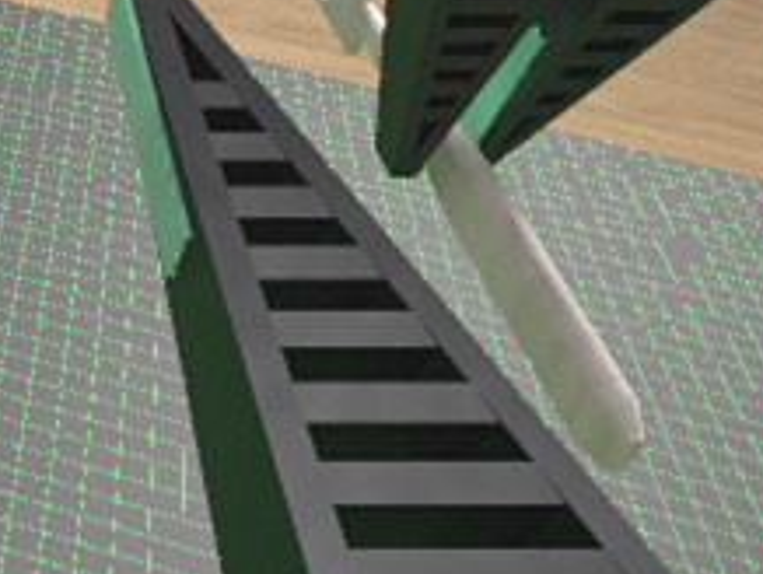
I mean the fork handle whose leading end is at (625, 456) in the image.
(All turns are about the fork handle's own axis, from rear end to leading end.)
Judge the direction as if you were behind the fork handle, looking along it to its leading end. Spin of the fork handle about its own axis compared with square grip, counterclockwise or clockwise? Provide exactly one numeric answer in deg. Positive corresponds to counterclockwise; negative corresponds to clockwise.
-13
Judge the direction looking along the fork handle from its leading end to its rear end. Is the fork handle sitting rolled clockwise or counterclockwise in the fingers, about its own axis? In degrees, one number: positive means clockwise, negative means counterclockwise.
-13
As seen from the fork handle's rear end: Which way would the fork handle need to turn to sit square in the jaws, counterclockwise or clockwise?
Counterclockwise
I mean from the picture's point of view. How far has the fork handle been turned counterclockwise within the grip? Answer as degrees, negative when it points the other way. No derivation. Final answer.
13
